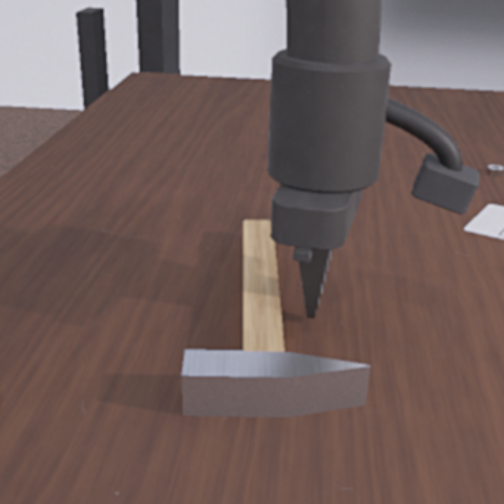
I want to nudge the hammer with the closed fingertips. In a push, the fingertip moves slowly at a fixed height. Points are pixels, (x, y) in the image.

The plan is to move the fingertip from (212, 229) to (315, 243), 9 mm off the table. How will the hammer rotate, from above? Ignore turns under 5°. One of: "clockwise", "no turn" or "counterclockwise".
clockwise
